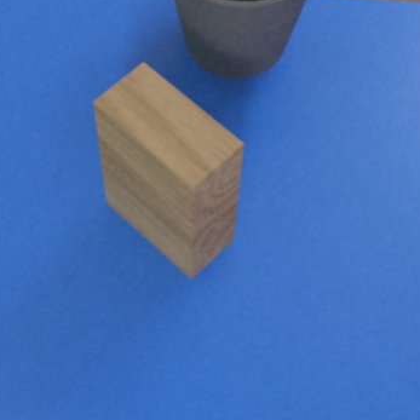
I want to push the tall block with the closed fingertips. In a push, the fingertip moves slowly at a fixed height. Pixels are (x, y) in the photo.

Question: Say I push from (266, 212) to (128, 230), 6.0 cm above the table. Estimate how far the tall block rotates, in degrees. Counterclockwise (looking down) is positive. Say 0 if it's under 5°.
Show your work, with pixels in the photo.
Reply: In the photo, it goes mostly left.
The center of mass is at (168, 176). Projected to the push's height, it's at (168, 161).
The push's line passes below the center of mass.
Pushing left, below the center of mass, turns it clockwise.
Answer: -33
